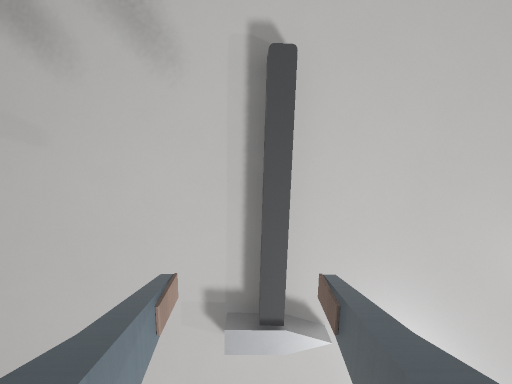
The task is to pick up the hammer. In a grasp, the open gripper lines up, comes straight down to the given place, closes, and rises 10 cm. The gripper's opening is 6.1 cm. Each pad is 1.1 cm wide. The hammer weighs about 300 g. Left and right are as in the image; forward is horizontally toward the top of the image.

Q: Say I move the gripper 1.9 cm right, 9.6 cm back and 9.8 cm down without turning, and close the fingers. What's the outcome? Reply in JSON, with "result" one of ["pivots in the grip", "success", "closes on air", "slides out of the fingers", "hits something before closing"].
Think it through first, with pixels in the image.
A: Open fingertips: (236, 328) and (307, 328)
Their height above the table: 0.3 cm
Way in: a finger hits the hammer at (234, 350).
Answer: {"result": "hits something before closing"}

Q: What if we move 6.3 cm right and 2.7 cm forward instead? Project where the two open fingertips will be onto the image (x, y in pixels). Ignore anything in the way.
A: (326, 224) and (467, 225)

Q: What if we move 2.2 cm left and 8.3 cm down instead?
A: (177, 227) and (260, 228)

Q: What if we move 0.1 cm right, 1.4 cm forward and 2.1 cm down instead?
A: (191, 238) and (311, 238)

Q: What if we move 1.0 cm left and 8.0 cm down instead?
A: (193, 228) and (277, 229)

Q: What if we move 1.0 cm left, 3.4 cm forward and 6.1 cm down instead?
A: (185, 186) and (280, 187)
